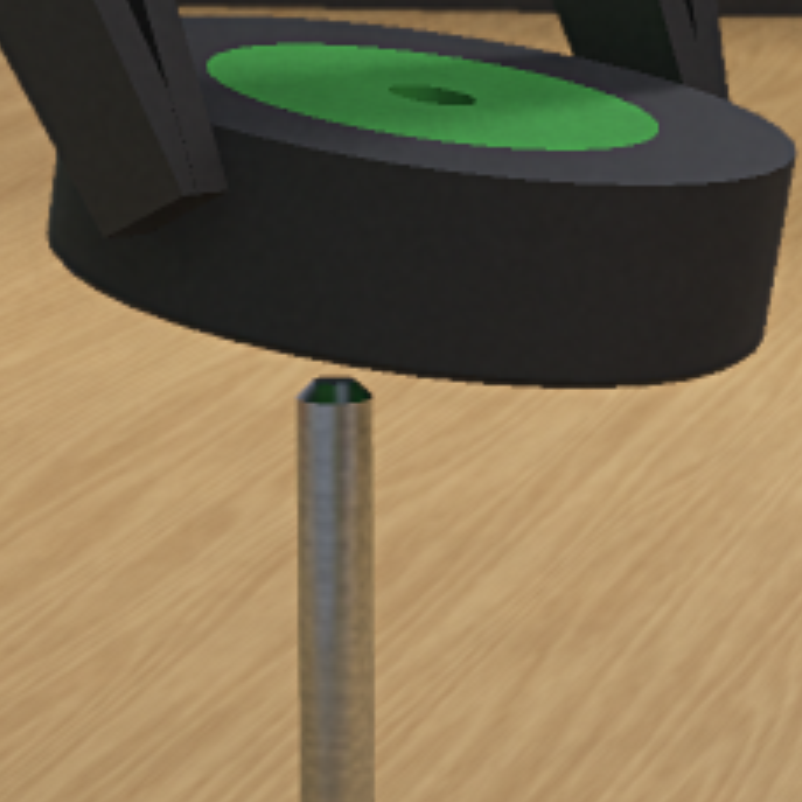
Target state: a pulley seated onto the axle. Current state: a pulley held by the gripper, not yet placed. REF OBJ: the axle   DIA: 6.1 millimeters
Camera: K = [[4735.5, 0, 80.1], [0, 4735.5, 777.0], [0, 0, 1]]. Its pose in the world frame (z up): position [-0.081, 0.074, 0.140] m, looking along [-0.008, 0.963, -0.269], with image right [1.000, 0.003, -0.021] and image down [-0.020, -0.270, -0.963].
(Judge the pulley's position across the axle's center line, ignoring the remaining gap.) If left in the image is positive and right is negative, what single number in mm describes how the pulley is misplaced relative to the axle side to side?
-5.4 mm

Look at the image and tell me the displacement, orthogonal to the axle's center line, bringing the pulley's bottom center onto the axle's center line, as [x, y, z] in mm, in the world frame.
[-5.2, 3.5, 0.0]

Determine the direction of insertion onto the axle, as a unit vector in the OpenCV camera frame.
[0.02, 0.96, 0.27]

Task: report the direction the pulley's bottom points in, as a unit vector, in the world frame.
[-0.15, 0.06, -0.99]

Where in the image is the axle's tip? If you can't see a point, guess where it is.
(334, 380)

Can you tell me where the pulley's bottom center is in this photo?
(403, 290)

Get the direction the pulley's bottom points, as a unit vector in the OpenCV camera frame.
[-0.12, 0.94, 0.33]

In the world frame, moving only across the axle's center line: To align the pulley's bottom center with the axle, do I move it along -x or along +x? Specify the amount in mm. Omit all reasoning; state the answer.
5.2 mm -x

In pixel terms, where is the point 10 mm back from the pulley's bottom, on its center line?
(422, 164)

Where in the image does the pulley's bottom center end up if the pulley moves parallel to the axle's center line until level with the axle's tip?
(403, 387)

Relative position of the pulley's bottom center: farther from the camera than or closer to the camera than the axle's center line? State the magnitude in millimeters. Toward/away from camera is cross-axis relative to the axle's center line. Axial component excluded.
3.2 mm closer

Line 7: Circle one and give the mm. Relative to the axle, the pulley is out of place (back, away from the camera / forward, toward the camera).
Forward, toward the camera, 3.2 mm

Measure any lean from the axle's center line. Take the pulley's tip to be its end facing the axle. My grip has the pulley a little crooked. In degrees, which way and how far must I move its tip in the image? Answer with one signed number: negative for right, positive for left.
-8.6°

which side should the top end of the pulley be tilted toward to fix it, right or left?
left

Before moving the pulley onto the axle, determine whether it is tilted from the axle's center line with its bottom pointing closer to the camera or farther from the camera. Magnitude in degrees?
3.3° farther

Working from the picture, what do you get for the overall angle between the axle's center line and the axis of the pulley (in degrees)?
9.2
